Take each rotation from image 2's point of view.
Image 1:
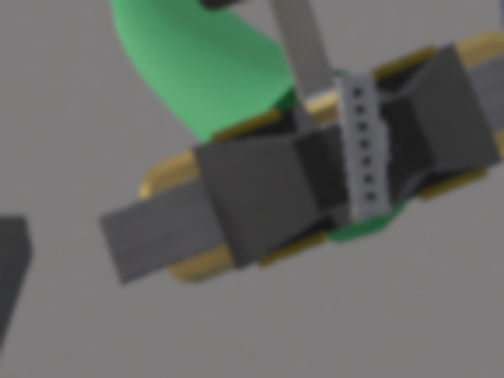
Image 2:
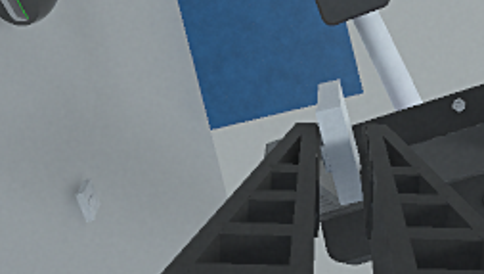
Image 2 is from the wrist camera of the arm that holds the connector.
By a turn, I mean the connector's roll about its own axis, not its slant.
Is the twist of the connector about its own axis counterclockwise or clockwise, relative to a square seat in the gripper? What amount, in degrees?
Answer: counterclockwise, 15 deg
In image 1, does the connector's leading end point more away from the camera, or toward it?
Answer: toward
